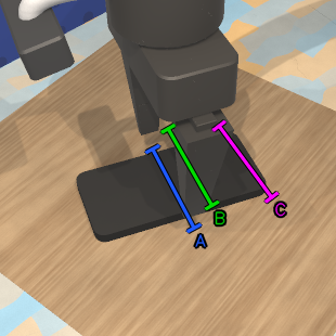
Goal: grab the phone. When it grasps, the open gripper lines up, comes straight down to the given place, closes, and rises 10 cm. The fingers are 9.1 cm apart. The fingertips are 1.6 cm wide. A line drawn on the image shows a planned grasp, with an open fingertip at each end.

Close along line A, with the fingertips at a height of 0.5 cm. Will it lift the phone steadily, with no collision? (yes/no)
yes
